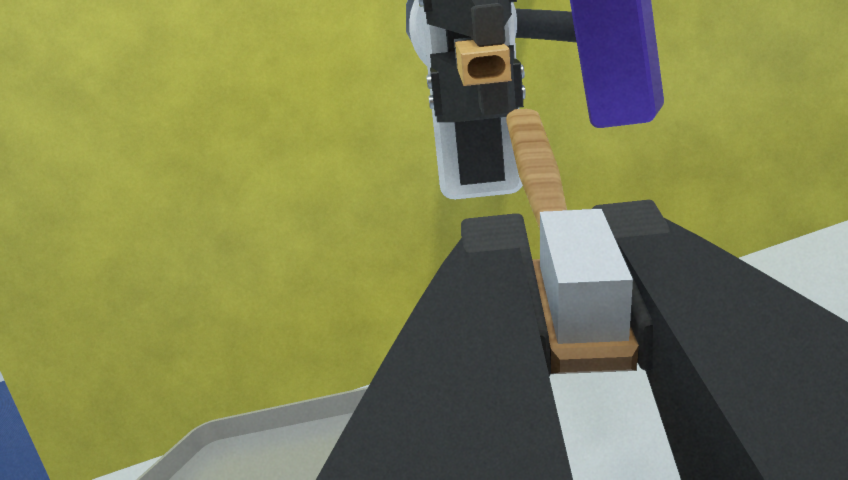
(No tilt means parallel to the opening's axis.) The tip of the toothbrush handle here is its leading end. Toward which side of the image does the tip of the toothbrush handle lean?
Right

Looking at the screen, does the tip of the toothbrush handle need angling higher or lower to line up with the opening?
Lower

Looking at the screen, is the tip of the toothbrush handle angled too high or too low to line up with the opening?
Too high

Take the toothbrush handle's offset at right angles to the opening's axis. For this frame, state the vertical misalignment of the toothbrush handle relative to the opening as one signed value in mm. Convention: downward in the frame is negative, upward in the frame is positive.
-11 mm

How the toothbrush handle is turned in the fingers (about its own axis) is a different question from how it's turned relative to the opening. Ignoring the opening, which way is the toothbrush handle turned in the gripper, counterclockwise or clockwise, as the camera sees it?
It's turned clockwise in the gripper.

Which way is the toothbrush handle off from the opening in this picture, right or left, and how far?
Right, 9 mm
